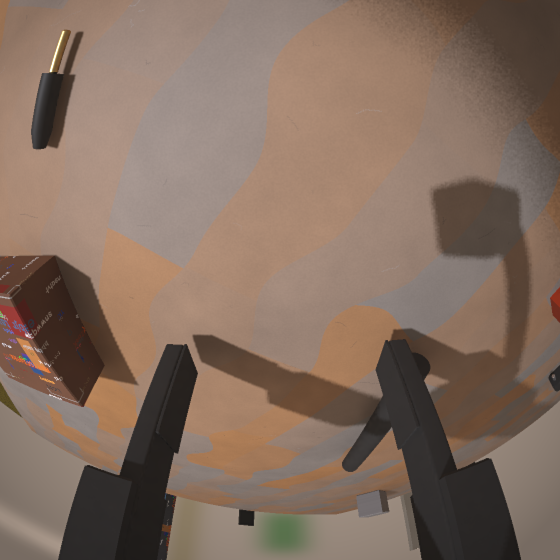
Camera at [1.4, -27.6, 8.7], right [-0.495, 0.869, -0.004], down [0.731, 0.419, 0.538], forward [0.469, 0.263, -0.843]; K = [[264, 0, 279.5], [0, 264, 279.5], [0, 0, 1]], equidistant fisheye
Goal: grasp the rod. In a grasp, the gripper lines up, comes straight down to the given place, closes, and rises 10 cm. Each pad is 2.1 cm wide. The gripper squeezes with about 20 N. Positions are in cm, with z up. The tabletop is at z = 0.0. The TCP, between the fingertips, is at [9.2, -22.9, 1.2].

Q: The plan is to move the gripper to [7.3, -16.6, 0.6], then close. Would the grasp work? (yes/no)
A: yes
